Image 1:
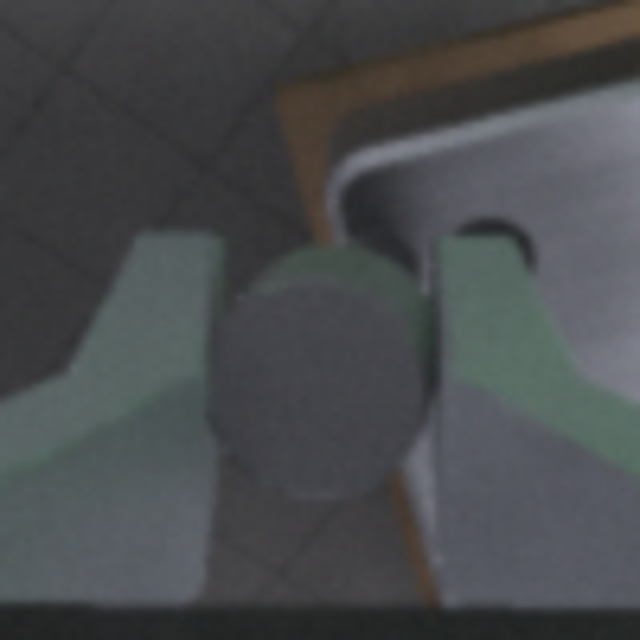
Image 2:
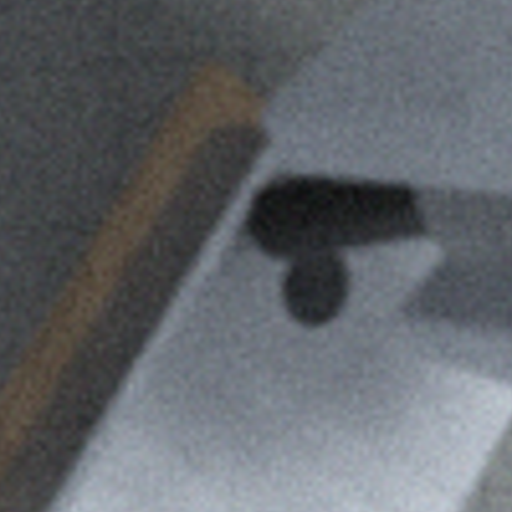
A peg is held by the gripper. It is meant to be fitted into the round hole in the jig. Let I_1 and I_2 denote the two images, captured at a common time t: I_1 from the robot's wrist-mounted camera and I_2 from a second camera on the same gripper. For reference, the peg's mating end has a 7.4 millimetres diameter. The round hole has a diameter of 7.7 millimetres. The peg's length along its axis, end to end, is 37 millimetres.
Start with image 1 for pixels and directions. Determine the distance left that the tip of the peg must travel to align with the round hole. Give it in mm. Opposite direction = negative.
-8.9
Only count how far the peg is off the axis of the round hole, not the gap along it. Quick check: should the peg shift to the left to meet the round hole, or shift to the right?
It should shift to the right.
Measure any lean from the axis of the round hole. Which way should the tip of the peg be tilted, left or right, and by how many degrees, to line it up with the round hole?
Left, 6 degrees
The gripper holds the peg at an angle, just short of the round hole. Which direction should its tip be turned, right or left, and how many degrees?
Left, 6 degrees
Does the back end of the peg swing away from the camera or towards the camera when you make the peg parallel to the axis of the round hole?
away
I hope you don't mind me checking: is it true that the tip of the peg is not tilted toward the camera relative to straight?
Yes
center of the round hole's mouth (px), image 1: (488, 261)
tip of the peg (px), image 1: (377, 277)
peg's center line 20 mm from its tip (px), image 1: (347, 331)
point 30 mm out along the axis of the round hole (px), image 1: (519, 435)
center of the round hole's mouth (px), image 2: (316, 286)
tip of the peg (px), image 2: (280, 220)
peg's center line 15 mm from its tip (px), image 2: (390, 198)
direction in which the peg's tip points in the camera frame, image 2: [-0.64, 0.10, 0.76]
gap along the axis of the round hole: 2.8 mm
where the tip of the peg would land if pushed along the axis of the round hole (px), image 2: (263, 216)
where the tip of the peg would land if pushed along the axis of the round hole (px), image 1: (376, 263)
